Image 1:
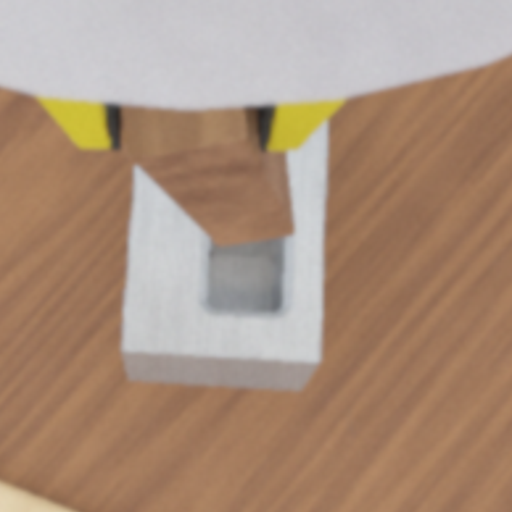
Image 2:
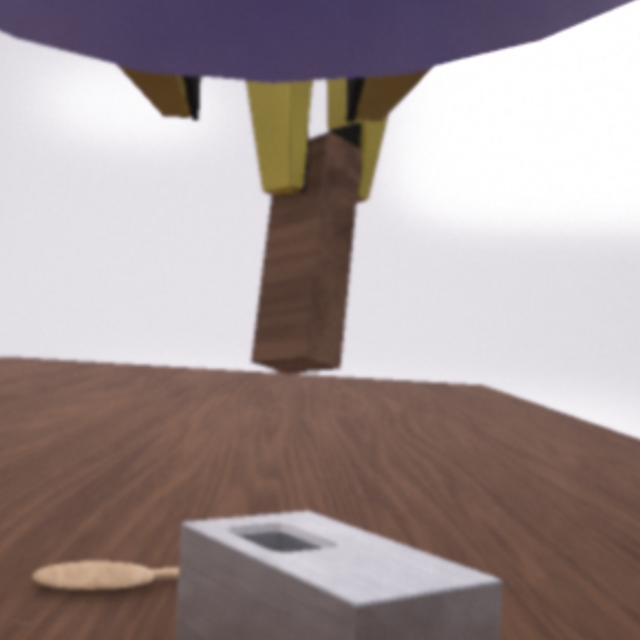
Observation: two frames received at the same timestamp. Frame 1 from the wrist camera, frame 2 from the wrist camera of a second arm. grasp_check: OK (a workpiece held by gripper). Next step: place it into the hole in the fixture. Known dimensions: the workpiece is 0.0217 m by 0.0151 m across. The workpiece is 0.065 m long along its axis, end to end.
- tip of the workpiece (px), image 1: (249, 184)
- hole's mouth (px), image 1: (247, 259)
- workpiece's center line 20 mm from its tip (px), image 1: (233, 157)
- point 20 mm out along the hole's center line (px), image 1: (253, 229)
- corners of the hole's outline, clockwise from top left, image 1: (211, 208), (287, 211), (283, 311), (205, 307)
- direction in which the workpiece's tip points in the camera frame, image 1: [0.25, 0.05, 0.97]
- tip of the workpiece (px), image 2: (295, 365)
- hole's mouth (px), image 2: (280, 536)
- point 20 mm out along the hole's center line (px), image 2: (284, 463)
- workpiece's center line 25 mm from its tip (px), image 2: (304, 280)
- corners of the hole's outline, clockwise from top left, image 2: (228, 529), (280, 523), (334, 544), (279, 551)
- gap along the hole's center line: 46.7 mm
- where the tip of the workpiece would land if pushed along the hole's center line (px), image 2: (285, 534)
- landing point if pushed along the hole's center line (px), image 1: (235, 263)
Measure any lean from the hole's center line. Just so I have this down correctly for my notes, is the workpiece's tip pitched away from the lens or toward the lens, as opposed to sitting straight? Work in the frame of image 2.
Toward
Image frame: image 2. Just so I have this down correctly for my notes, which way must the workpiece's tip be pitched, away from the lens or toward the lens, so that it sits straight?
Away
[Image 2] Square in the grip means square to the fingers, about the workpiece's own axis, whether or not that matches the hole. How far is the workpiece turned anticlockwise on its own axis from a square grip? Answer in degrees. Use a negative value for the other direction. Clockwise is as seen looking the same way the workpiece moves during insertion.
7
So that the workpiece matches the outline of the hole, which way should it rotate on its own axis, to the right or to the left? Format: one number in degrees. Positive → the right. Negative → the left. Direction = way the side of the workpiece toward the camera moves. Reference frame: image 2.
-8
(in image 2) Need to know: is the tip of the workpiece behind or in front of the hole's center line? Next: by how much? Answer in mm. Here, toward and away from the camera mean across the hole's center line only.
2.6 mm behind
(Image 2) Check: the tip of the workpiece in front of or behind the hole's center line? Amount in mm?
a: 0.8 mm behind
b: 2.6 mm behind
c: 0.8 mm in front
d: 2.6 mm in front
b
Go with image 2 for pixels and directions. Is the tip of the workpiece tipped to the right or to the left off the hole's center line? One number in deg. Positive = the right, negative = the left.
-3
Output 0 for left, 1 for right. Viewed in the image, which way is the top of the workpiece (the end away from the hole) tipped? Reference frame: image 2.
1
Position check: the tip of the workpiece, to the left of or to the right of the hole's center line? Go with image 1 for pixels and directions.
left
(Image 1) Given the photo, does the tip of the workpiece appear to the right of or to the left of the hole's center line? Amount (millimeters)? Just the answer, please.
2.5 mm left
